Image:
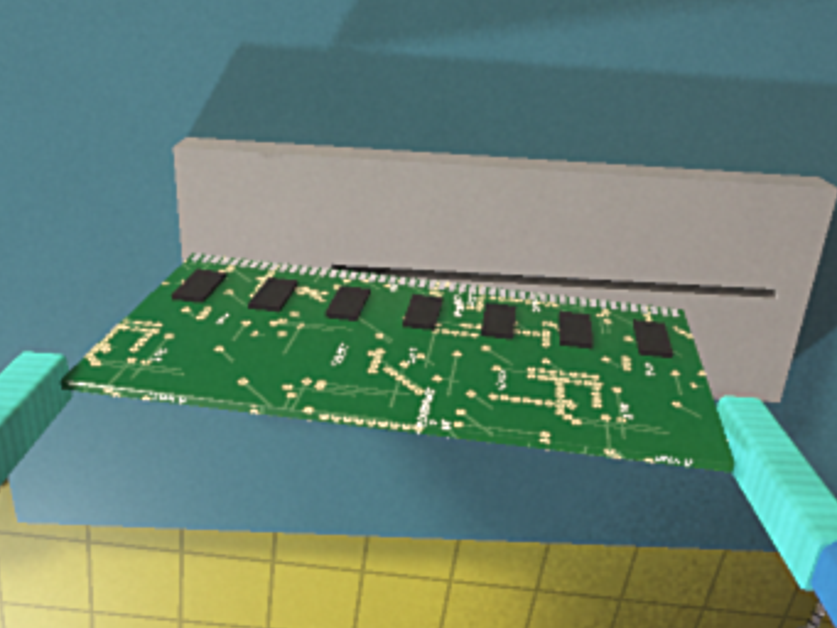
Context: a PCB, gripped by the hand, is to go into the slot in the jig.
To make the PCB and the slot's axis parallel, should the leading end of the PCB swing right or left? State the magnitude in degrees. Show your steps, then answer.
Leading end at (434, 284)
50 mm back along its center line: (395, 411)
If it were straight, that would be at (437, 399)
The difference has a component of 44.2 px left
At about 6.65 px/mm, that's 44.2 / 6.65 = 6.6 mm
Its back end leans asin(6.6 / 50) = 8° that way, so its leading end points right
=> Left, 8°
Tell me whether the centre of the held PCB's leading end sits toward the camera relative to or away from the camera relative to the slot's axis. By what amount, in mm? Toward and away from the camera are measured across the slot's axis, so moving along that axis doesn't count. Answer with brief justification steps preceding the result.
Leading end at (434, 284), slot at (557, 282)
Gap along the axis ≈ 16.7 mm
Pushed straight in, it lands at (434, 258)
Its miss has a component of 51.7 px toward the camera
Scale that way ≈ 4.3 px/mm
Offset = 51.7 / 4.3 = 12.0 mm
=> Toward, 12.0 mm
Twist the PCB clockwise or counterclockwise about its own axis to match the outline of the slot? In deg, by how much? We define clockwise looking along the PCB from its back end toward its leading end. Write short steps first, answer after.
Across its leading end, its midline runs from (206, 257) to (669, 311)
Matched to the slot, that would run from (206, 261) to (670, 307)
So it's rolled about 1° clockwise
=> Counterclockwise, 1°
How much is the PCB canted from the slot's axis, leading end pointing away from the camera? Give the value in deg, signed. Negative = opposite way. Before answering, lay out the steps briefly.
Leading end at (434, 284)
50 mm back along its center line: (395, 411)
If it were straight, that would be at (437, 399)
The difference has a component of 3.7 px away from the camera
At about 5.96 px/mm, that's 3.7 / 5.96 = 0.6 mm
Its back end leans asin(0.6 / 50) = 1° that way, so its leading end points toward the camera
=> -1
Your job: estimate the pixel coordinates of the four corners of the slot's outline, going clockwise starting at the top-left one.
(342, 265), (768, 289), (766, 297), (342, 274)
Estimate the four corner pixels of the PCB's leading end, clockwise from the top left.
(205, 254), (670, 307), (668, 314), (206, 261)
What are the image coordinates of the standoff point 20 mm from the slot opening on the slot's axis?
(571, 315)
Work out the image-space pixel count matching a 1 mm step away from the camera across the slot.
4.2
